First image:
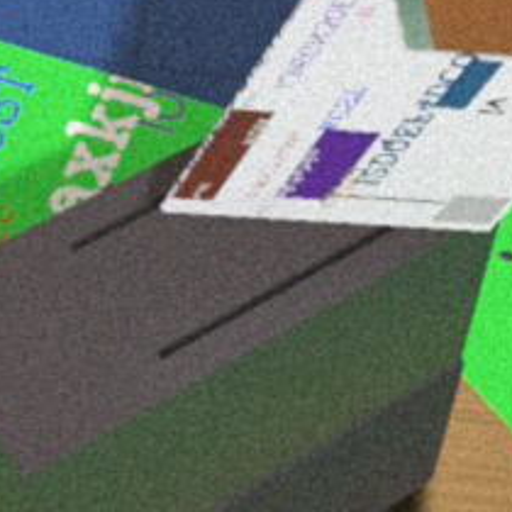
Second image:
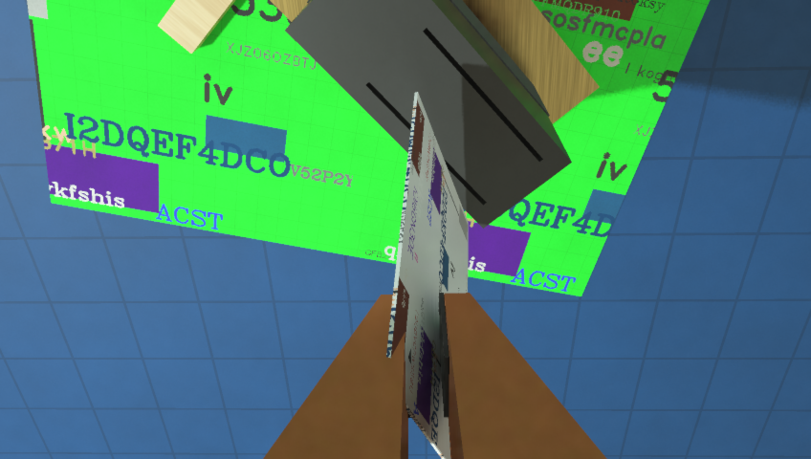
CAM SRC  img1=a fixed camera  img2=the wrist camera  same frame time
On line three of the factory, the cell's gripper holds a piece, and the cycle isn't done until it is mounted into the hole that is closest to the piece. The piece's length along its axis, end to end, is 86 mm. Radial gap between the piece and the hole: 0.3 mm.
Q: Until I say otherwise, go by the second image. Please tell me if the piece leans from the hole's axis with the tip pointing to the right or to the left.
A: right
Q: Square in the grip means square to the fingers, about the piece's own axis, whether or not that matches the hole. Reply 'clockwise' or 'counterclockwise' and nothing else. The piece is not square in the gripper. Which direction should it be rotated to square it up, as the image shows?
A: clockwise
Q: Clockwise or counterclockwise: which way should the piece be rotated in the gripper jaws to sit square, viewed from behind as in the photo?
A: Clockwise
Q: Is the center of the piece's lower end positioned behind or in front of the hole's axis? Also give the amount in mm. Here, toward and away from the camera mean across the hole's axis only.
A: behind, 2 mm
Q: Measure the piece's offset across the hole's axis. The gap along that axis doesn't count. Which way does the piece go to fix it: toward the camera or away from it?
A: Toward the camera, 2 mm.
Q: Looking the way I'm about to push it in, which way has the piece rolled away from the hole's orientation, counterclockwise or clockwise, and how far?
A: Clockwise, 25.0°.
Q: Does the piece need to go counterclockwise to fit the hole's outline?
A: Yes
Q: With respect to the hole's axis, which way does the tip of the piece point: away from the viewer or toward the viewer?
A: toward
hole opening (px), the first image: [306, 272]
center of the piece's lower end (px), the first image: [329, 219]
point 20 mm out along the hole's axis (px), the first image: [321, 188]
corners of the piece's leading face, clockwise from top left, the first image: [169, 207], [478, 225], [480, 231], [170, 212]
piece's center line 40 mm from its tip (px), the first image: [450, 68]
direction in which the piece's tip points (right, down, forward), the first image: [-0.32, 0.61, 0.72]
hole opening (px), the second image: [429, 146]
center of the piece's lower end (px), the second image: [444, 163]
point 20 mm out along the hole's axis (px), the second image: [429, 174]
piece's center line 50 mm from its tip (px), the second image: [437, 299]
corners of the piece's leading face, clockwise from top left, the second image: [416, 96], [419, 95], [467, 219], [464, 219]
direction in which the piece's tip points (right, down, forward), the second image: [0.07, -0.75, 0.66]
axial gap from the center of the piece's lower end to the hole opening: 8 mm
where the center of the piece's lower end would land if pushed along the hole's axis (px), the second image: [443, 153]
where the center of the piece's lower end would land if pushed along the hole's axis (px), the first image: [323, 251]
